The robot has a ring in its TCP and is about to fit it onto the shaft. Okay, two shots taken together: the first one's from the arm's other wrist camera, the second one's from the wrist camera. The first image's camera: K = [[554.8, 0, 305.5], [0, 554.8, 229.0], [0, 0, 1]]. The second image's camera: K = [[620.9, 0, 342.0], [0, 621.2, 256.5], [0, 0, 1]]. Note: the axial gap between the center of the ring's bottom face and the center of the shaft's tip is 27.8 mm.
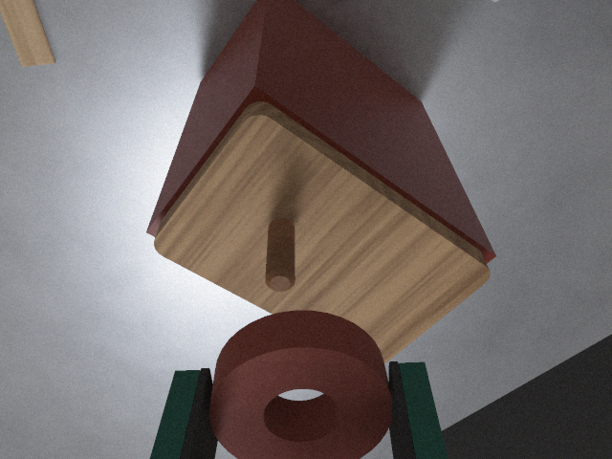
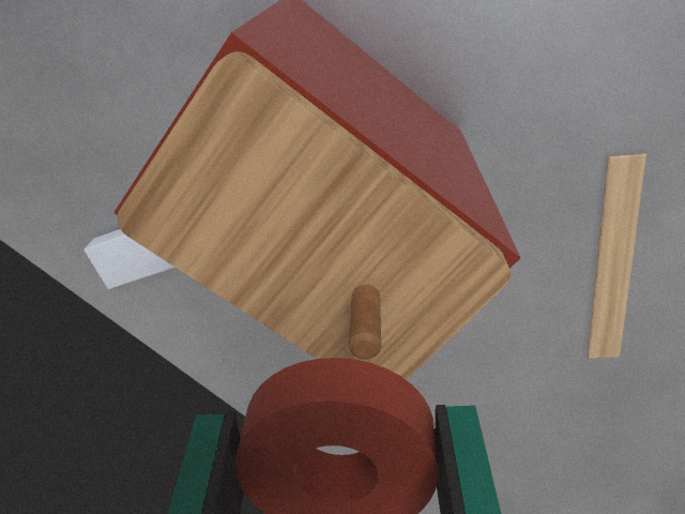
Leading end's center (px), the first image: x=300, y=375
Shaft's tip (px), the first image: x=280, y=283
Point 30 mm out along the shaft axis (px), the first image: x=277, y=380
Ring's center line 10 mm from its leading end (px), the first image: x=301, y=413
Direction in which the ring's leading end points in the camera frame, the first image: [-0.04, -0.51, 0.86]
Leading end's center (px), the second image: x=339, y=428
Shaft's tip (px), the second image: x=365, y=349
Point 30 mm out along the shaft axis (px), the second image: x=363, y=443
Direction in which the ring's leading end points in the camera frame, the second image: [0.06, -0.53, 0.85]
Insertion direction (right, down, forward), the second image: [0.04, -0.45, 0.89]
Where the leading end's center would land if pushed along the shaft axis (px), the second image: x=345, y=343
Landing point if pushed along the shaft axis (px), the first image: x=298, y=287
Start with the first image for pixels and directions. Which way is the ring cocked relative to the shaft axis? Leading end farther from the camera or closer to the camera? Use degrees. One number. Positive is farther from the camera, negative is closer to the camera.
5
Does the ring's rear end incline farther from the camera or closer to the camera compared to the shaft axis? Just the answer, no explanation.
Closer
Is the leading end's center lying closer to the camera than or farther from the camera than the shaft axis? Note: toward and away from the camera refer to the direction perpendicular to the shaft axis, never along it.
Farther
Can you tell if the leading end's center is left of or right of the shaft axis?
Right
